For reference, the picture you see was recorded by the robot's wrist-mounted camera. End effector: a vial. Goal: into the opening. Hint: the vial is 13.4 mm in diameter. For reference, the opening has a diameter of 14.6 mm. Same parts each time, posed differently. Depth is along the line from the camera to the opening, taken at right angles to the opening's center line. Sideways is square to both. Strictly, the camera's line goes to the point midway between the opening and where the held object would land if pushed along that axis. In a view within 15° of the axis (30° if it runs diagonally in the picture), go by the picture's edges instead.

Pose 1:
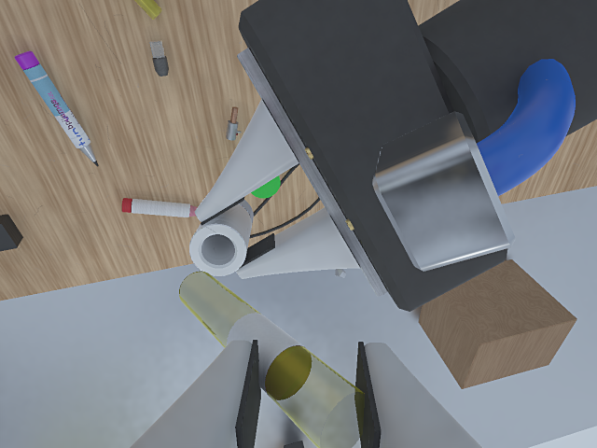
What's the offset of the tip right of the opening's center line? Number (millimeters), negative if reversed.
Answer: -2.1
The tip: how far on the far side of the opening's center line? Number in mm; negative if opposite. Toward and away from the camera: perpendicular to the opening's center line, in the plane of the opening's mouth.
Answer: 3.2
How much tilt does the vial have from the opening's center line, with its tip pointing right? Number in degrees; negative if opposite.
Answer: -28.9

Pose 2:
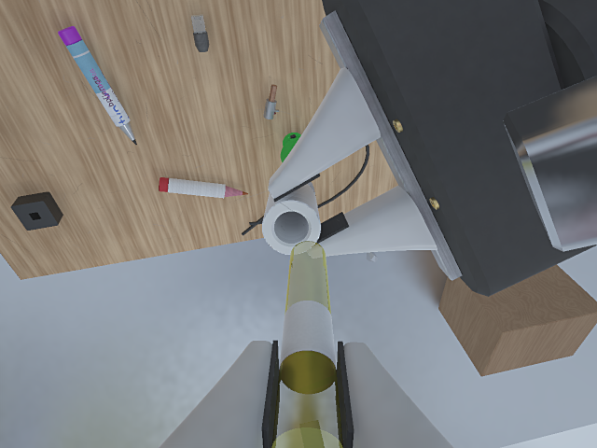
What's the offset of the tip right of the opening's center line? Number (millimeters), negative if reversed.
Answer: 6.3
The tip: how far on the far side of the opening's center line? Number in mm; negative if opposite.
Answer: 4.6
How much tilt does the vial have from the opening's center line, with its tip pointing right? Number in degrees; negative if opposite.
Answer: 1.9

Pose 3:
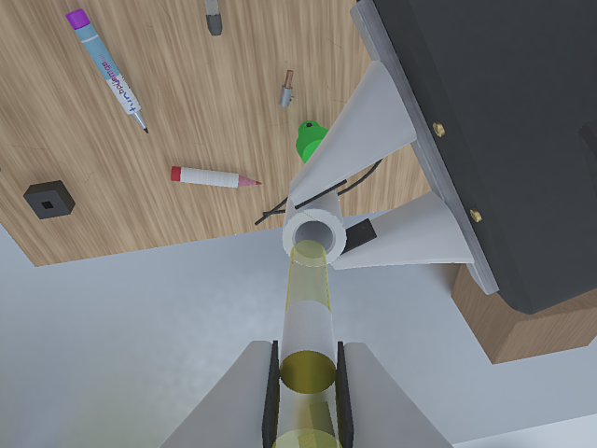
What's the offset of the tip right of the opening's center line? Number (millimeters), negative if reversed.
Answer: -2.3
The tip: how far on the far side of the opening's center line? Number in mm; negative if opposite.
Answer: 4.9
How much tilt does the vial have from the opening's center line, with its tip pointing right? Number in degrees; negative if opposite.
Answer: 0.0

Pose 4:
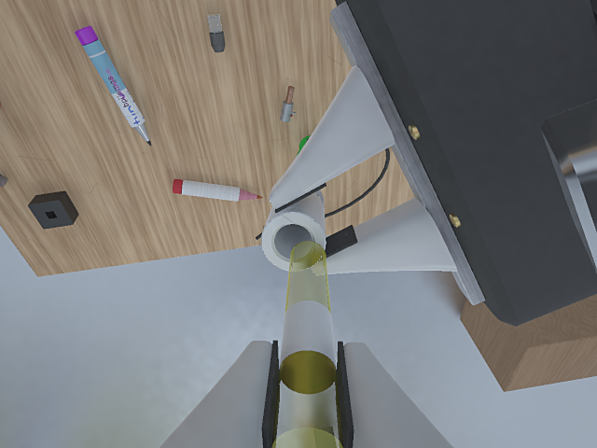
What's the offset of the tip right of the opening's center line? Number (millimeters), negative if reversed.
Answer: 6.1
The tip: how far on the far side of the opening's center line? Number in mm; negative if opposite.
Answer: 4.1
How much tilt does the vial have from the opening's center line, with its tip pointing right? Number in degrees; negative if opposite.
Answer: -1.9

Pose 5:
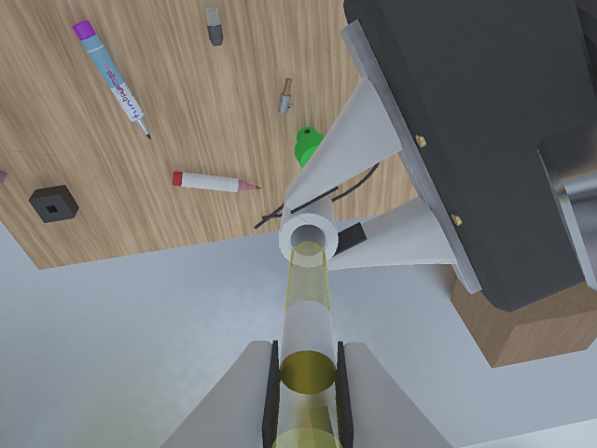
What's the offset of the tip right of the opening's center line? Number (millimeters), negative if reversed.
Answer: 0.0
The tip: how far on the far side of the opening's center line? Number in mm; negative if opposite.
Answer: 0.0
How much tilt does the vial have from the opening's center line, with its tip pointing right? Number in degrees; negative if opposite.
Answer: 0.0

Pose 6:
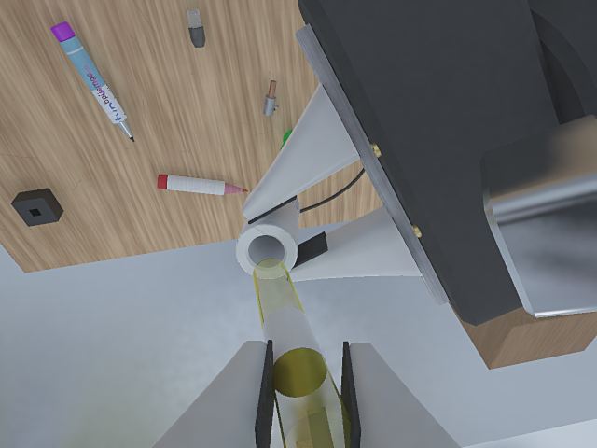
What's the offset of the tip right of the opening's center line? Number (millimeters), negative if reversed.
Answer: 3.0
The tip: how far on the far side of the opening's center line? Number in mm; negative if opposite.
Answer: 4.6
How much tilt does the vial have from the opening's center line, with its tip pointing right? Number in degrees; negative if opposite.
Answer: -11.0

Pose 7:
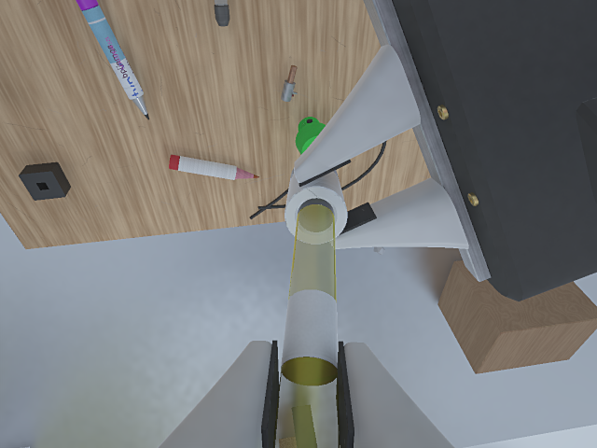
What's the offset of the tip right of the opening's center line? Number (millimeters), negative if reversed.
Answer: -0.1
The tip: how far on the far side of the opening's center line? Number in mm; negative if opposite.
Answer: -4.5
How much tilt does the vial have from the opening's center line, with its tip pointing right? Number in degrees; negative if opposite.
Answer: 3.3
